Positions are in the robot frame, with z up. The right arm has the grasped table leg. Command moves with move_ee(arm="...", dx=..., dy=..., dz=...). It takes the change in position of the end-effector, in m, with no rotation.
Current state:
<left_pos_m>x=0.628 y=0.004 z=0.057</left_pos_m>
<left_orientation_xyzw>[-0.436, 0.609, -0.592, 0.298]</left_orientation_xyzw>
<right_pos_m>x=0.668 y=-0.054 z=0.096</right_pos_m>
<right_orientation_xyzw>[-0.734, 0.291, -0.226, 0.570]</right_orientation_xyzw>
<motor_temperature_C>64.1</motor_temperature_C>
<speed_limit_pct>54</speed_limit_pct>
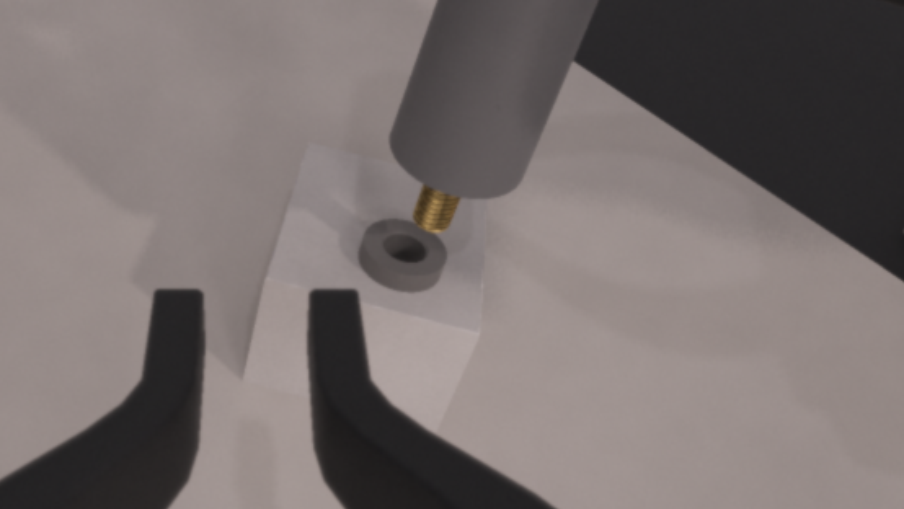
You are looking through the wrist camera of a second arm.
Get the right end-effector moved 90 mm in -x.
move_ee(arm="right", dx=-0.090, dy=0.000, dz=0.000)
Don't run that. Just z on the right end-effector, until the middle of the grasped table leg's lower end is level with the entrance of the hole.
move_ee(arm="right", dx=0.000, dy=0.000, dz=-0.011)
